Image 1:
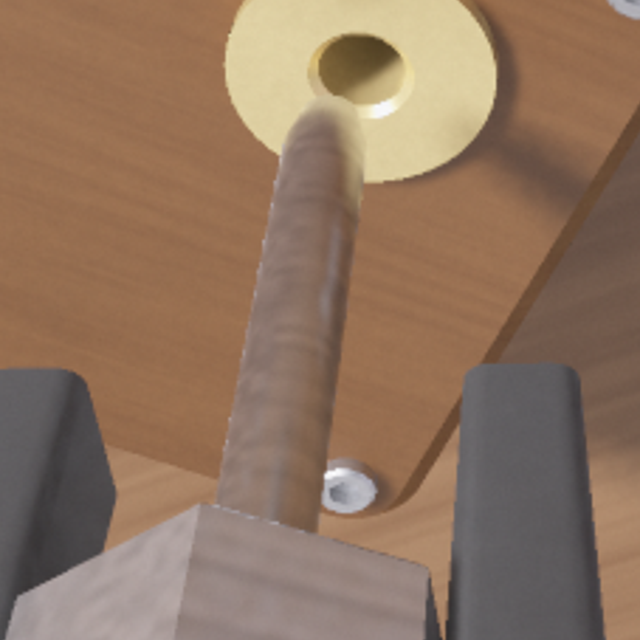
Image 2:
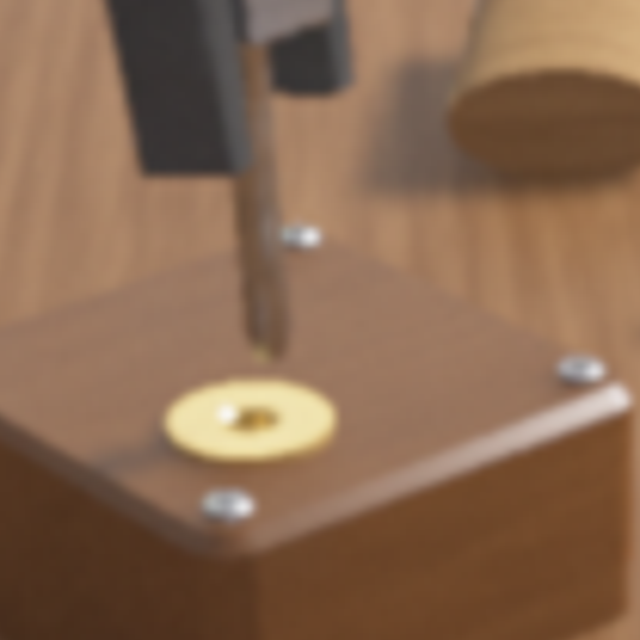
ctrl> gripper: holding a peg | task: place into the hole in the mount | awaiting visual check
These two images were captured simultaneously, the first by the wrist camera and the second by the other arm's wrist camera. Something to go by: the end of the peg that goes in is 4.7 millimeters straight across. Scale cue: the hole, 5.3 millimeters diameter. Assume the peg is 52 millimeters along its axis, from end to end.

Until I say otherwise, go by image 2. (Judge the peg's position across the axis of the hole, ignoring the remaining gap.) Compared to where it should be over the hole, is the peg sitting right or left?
right
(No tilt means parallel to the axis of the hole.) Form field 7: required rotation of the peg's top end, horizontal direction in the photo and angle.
Right, 2°
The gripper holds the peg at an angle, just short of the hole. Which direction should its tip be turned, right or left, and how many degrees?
Left, 2 degrees
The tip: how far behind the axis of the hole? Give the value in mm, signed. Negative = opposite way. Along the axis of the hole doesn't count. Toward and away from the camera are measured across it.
0
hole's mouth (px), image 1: (361, 76)
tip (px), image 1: (330, 117)
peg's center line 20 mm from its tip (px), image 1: (287, 387)
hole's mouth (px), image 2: (250, 418)
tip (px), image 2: (270, 354)
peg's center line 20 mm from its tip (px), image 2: (252, 159)
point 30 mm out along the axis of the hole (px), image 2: (235, 126)
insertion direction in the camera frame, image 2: [0.03, 0.82, 0.58]
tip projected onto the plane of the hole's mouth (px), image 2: (273, 419)
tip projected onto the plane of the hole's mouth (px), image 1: (345, 46)
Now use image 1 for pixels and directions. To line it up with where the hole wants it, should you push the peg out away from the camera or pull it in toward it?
Push out
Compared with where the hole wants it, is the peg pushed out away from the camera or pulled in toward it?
Pulled in
